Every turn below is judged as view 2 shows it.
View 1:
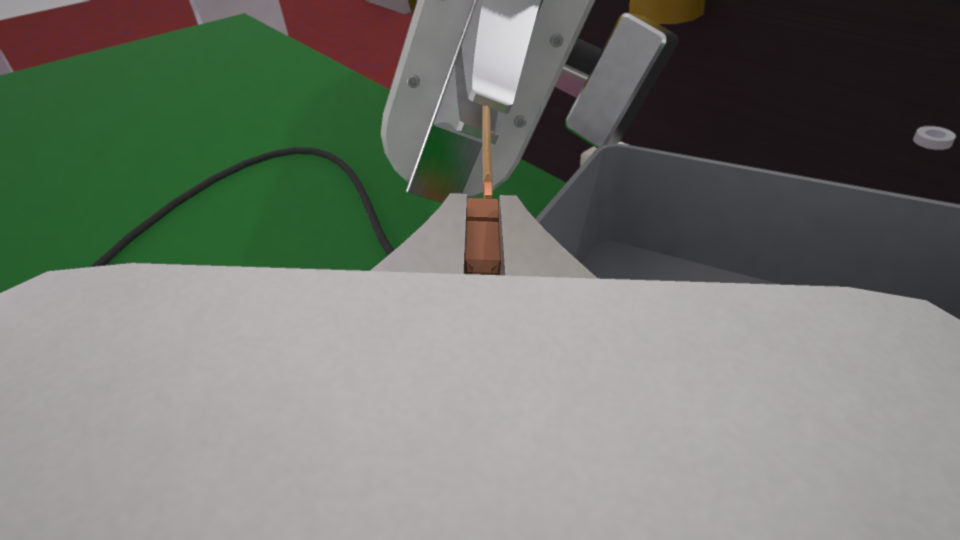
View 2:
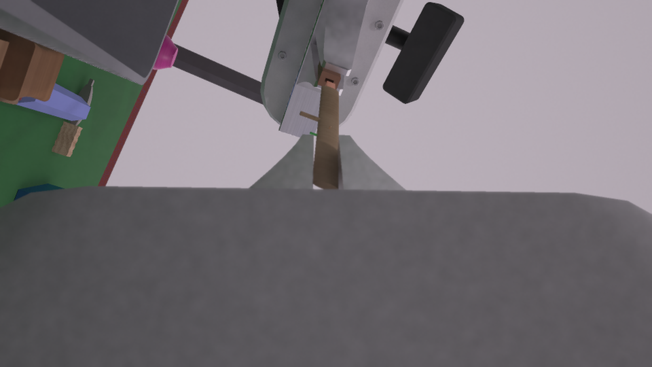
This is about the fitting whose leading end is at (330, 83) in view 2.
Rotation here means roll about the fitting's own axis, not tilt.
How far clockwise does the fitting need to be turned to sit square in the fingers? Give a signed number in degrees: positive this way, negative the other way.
-20
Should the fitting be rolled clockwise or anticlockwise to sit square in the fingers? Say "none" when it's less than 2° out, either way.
Anticlockwise
